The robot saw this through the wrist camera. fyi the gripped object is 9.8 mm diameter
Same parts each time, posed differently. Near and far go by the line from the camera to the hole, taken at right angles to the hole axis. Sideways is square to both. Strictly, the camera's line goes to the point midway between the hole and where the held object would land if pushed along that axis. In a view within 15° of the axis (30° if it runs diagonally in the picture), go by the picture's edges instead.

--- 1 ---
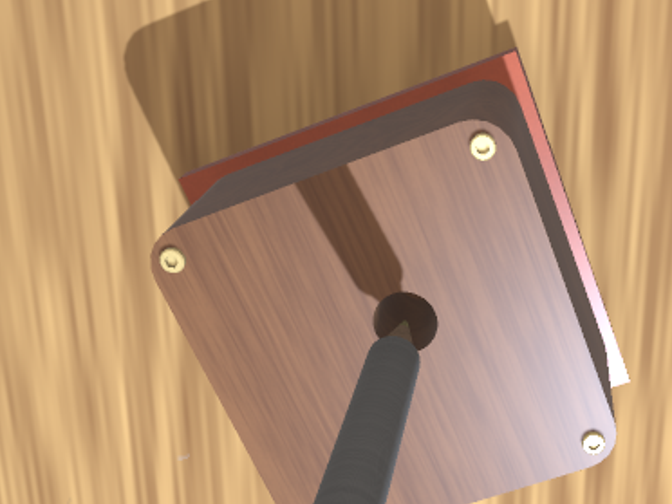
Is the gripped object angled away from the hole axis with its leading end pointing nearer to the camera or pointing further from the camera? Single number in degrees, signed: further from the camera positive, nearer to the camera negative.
0.0

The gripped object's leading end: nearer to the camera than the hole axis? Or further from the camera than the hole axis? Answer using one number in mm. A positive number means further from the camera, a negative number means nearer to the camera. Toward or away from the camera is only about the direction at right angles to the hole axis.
0.0

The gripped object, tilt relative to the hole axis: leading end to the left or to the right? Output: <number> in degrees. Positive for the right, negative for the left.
0.0

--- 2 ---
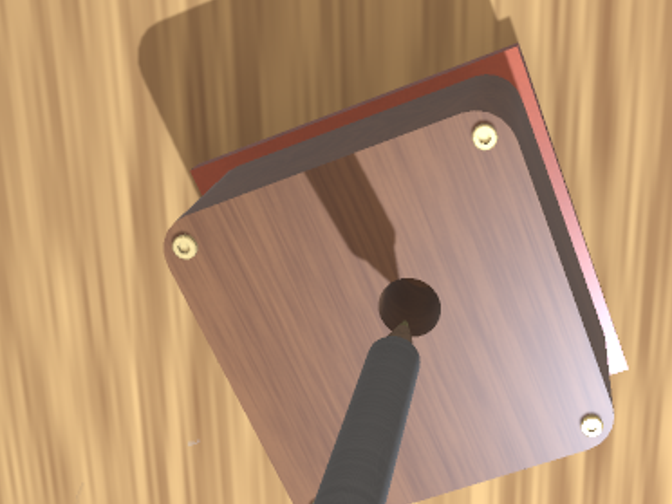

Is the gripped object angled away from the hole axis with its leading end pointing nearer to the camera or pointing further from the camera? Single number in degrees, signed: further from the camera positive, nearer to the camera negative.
-0.2

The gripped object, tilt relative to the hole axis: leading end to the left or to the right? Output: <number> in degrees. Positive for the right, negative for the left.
-0.3

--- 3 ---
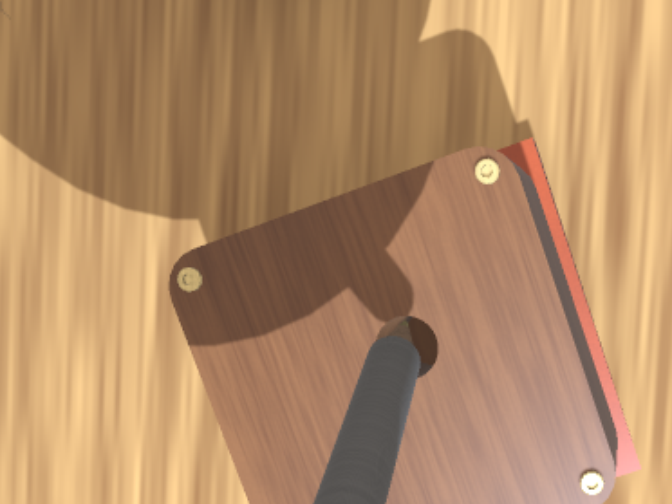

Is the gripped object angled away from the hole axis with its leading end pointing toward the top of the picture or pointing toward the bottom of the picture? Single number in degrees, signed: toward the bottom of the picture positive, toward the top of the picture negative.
-17.9

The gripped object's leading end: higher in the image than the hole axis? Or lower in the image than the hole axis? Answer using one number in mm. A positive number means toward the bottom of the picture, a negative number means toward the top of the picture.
-5.1

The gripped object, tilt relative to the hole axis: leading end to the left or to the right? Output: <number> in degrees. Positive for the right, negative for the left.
-4.0

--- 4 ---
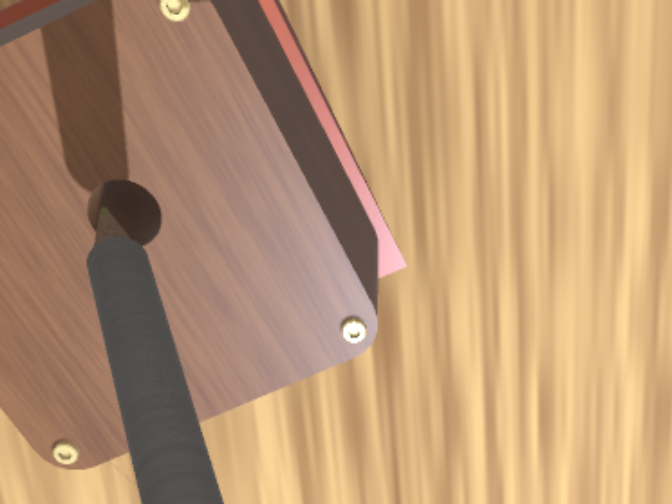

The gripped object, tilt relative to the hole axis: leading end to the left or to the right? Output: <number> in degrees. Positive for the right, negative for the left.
-19.1

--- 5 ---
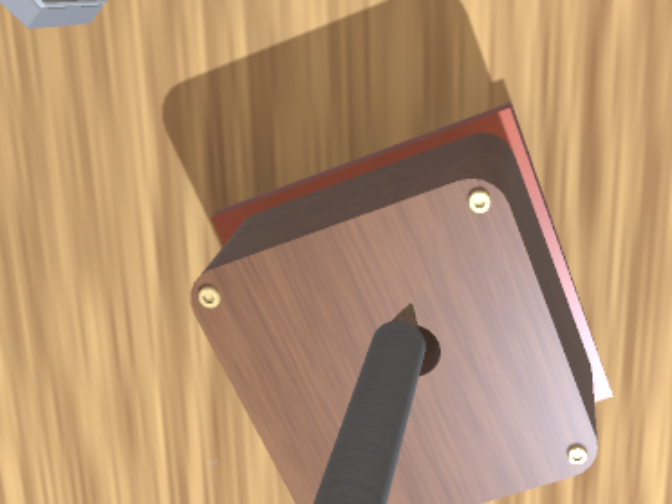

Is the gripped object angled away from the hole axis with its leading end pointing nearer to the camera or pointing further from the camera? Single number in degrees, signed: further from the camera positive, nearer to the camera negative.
-1.0

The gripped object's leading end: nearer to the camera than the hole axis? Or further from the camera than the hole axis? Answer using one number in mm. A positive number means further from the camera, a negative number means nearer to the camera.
-21.4

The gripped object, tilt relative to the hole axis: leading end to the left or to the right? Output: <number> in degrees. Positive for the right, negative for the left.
0.0

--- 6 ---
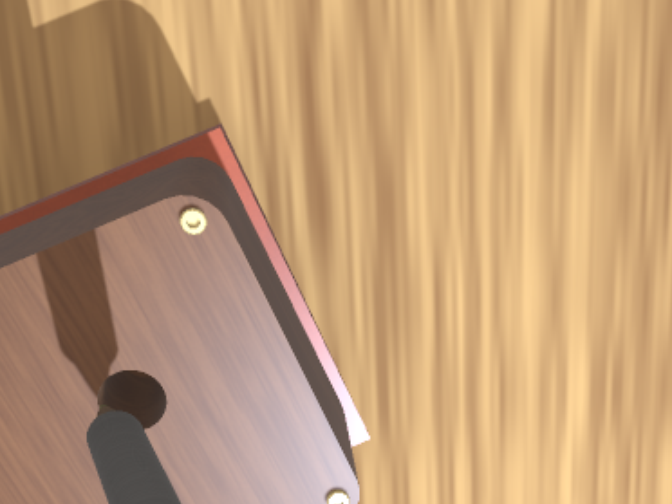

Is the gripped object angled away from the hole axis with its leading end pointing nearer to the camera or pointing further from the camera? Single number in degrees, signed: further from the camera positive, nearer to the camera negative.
8.4

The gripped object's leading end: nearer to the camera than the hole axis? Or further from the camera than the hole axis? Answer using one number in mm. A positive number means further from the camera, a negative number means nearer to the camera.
2.1

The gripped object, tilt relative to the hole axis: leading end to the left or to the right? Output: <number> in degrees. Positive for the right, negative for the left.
-11.3

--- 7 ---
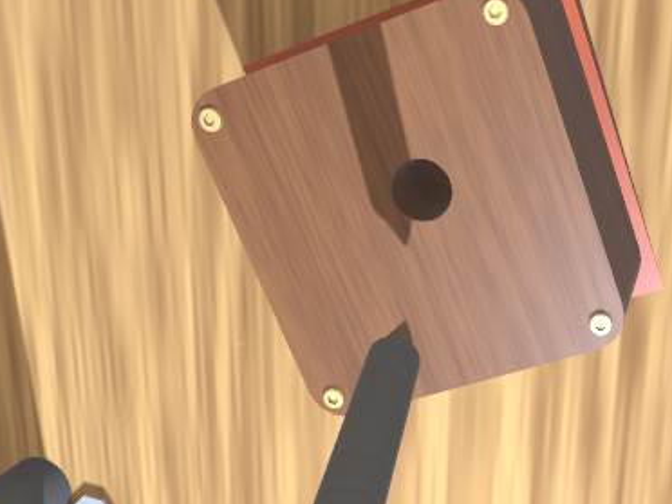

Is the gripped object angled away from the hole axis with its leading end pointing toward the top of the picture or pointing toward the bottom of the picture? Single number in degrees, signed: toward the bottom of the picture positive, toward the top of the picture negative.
-1.8

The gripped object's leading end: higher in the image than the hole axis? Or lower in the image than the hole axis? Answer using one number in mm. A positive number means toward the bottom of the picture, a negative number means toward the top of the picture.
21.5

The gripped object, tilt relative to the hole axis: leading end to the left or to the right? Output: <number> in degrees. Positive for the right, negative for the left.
-9.3

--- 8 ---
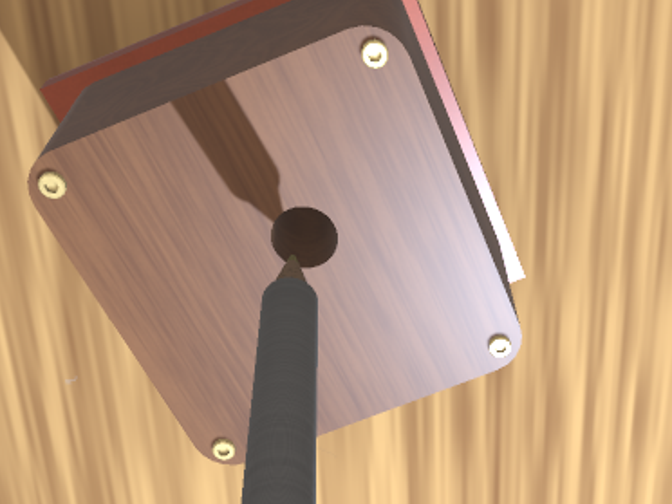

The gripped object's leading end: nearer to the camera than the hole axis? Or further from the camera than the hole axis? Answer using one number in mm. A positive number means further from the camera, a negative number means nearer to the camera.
1.4

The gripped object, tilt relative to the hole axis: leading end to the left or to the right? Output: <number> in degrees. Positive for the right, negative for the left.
-1.3
